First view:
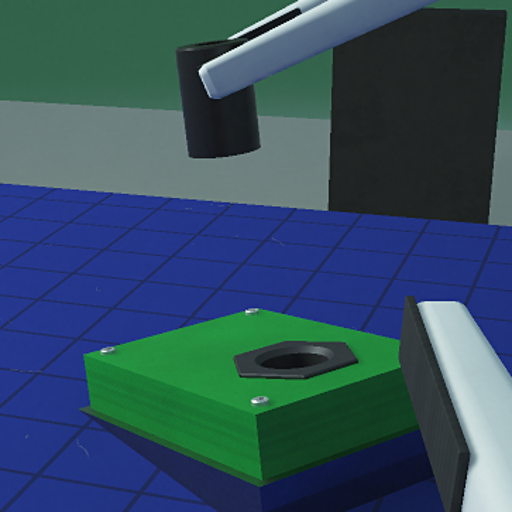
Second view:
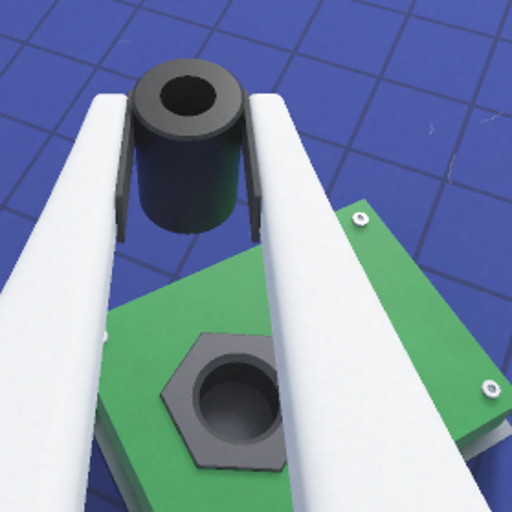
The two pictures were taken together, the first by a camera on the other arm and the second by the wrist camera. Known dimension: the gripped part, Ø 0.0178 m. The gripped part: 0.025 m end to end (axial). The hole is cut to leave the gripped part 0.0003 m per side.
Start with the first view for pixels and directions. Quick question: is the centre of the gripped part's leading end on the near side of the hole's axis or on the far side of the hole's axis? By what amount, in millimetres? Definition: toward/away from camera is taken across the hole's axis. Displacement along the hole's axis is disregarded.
near side, 16.1 mm
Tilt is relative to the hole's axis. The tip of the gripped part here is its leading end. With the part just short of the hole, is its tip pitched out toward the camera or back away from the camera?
Back away from the camera
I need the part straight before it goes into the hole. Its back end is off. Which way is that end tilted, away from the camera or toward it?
Toward the camera.
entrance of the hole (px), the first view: [294, 357]
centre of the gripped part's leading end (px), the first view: [224, 151]
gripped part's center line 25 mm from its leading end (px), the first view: [212, 45]
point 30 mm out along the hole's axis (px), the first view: [284, 247]
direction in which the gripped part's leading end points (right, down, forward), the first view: [0.13, 0.93, 0.34]
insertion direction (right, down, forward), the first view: [0.11, 0.95, 0.30]
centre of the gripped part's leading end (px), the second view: [188, 193]
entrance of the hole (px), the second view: [239, 397]
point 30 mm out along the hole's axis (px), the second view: [254, 339]
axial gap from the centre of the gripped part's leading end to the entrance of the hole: 58.1 mm
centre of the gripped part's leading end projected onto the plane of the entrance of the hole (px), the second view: [177, 336]
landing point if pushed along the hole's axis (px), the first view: [247, 378]
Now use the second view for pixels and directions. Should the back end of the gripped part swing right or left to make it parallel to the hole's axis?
right
